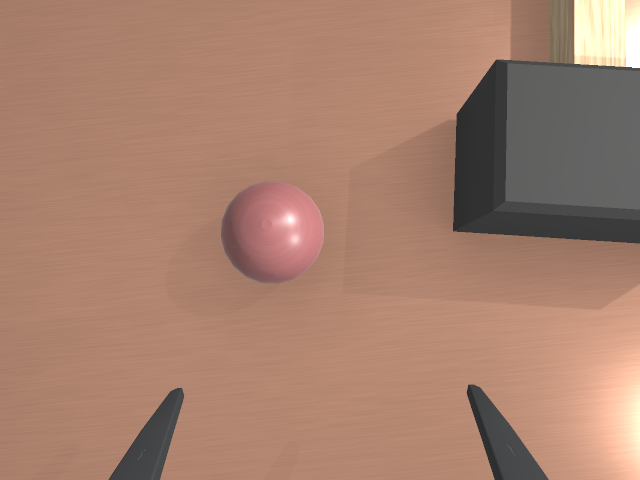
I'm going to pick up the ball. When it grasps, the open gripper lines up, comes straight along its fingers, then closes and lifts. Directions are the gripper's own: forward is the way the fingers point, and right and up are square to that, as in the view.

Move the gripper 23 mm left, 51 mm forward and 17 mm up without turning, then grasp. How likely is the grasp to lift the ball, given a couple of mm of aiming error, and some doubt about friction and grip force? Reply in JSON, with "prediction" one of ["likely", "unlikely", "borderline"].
{"prediction": "unlikely"}
